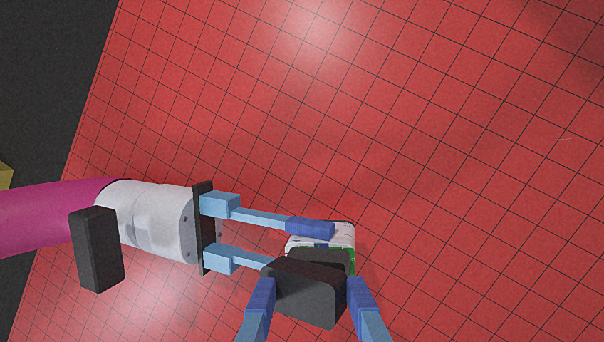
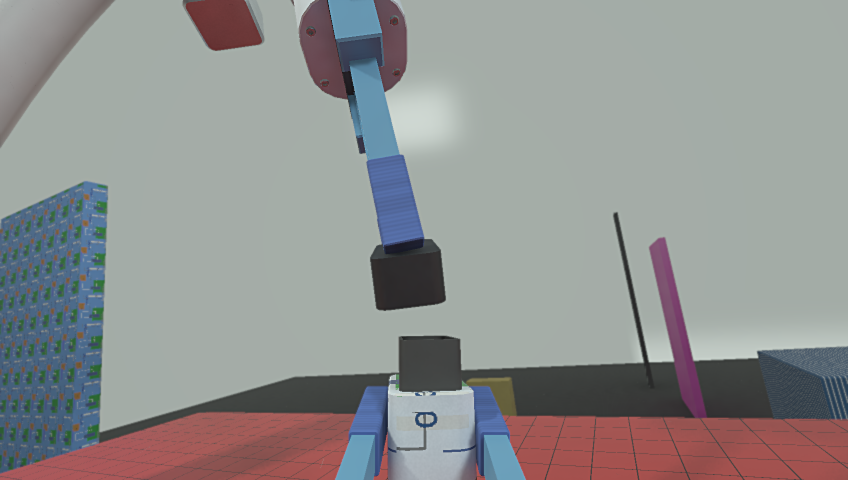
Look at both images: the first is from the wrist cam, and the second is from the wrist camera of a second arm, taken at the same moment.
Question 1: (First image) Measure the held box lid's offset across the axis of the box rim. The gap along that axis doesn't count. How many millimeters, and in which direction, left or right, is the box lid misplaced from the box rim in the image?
2.5 mm, left

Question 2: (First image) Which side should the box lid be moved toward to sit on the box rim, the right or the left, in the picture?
right

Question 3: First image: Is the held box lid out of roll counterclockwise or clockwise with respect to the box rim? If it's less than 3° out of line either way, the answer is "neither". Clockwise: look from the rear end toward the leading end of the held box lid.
neither

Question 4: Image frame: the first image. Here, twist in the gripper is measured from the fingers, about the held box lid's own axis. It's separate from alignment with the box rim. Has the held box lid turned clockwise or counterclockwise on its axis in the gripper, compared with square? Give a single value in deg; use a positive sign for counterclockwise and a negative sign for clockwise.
-2

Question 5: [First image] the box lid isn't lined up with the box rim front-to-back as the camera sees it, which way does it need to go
back, away from the camera

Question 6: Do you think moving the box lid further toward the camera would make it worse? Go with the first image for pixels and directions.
Yes

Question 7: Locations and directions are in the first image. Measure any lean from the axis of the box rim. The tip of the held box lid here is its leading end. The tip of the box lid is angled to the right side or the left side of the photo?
It is angled to the right side.

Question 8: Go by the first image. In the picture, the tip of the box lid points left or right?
right

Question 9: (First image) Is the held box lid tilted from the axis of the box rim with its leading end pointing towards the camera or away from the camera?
Away
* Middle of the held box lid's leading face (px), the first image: [310, 282]
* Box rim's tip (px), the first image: [316, 274]
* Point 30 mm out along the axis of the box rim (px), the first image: [308, 303]
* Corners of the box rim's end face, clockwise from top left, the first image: [283, 258], [348, 261], [349, 291], [285, 286]
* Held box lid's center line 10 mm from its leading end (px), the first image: [302, 289]
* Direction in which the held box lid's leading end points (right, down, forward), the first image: [0.49, -0.08, 0.87]
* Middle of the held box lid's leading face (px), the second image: [409, 291]
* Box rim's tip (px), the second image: [426, 337]
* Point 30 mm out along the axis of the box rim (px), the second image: [424, 265]
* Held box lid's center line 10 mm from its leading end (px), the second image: [407, 268]
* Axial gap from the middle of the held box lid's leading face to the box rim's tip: 1.86 cm
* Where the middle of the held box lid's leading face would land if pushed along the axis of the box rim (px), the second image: [410, 337]
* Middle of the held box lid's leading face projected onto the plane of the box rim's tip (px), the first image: [314, 265]

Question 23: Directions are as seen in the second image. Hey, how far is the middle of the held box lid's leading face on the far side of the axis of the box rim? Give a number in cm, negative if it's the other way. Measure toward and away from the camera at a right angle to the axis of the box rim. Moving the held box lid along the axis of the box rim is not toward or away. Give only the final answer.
-0.12
